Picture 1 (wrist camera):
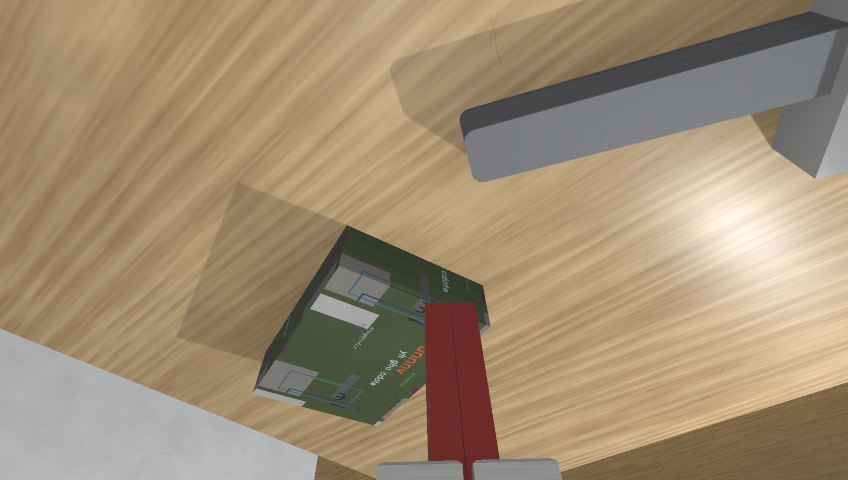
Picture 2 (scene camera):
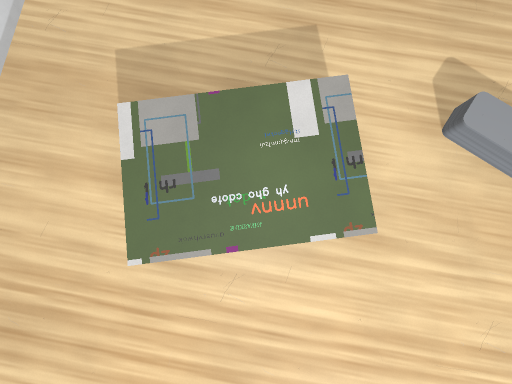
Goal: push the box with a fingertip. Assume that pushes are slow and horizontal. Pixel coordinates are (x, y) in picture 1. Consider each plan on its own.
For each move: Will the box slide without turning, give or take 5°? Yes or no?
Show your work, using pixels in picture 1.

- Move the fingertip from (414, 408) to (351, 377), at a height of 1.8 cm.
Center of mass: (364, 341)
Looking along the push, its line passes 4.0 cm left of the center of mass.
Pushing on the left turns it clockwise.
Answer: No

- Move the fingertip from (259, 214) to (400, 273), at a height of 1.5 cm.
Center of mass: (364, 341)
Looking along the push, its line passes 6.7 cm left of the center of mass.
Pushing on the left turns it clockwise.
Answer: No
